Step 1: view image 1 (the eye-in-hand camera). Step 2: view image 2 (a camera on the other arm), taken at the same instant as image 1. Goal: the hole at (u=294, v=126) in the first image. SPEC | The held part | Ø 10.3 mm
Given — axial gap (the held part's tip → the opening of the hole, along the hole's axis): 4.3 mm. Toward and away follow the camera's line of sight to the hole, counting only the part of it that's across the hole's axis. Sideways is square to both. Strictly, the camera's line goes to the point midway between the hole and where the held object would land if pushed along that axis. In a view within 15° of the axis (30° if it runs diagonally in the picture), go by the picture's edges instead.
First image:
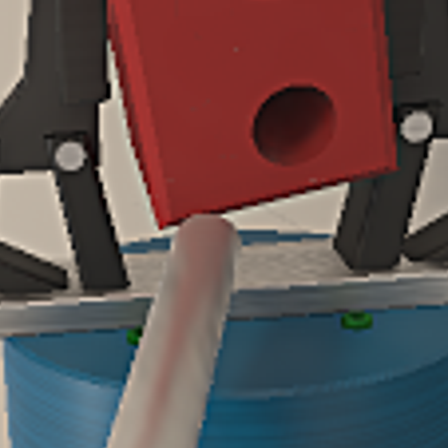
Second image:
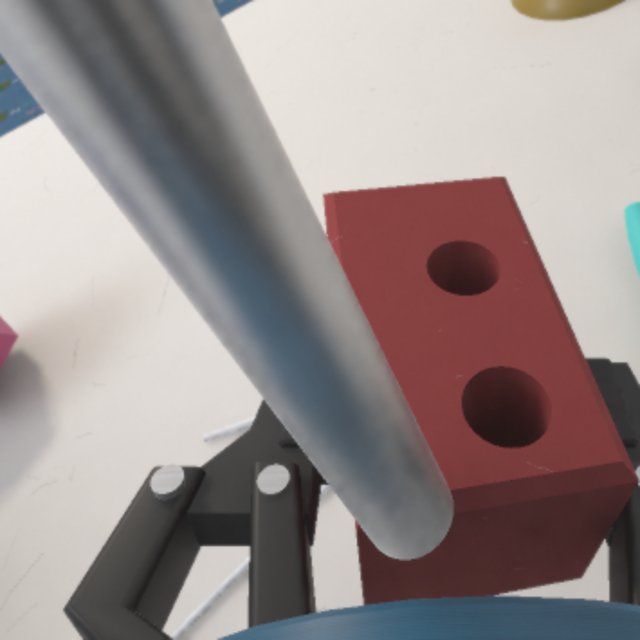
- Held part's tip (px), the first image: (206, 244)
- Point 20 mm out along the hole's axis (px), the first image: (326, 178)
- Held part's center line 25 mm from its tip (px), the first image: (186, 320)
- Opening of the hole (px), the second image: (506, 405)
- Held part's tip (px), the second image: (409, 510)
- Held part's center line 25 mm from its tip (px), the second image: (336, 392)
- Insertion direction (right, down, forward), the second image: [-0.02, 0.74, 0.67]
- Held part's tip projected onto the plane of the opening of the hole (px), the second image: (408, 525)
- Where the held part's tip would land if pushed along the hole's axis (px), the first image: (202, 233)
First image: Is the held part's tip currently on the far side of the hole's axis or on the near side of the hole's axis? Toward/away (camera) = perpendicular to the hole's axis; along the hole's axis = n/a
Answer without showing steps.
Far side
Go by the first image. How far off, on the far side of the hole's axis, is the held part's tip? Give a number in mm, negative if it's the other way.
8.8
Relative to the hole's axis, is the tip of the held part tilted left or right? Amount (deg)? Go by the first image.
14° right
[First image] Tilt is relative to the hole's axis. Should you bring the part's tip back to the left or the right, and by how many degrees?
The left, 14°
